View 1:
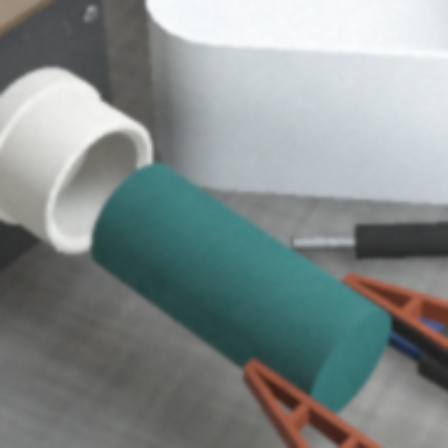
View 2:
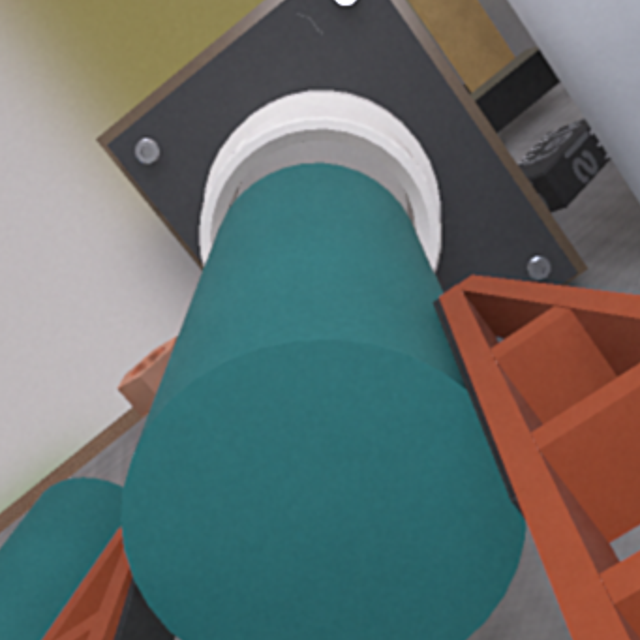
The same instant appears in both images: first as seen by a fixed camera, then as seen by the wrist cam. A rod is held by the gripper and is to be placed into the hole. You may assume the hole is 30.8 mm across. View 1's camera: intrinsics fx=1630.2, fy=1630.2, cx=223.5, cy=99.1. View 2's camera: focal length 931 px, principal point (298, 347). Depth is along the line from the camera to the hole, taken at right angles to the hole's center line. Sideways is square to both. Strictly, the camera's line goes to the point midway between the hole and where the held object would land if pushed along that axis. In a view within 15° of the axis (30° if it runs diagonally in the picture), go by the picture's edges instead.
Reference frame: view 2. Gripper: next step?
Move the rod 1.2 mm up in the image. Then guide it straight in.
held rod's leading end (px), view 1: (133, 215)
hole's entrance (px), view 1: (101, 188)
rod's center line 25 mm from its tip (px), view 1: (205, 266)
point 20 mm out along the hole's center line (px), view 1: (157, 225)
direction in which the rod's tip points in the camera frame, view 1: [-0.74, -0.46, 0.48]
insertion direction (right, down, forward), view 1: [-0.74, -0.43, 0.51]
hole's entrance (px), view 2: (319, 241)
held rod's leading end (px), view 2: (316, 267)
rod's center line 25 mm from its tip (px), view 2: (317, 324)
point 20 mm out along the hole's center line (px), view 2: (318, 272)
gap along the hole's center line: 12.4 mm
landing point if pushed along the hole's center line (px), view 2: (317, 248)
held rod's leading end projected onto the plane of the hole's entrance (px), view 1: (98, 192)
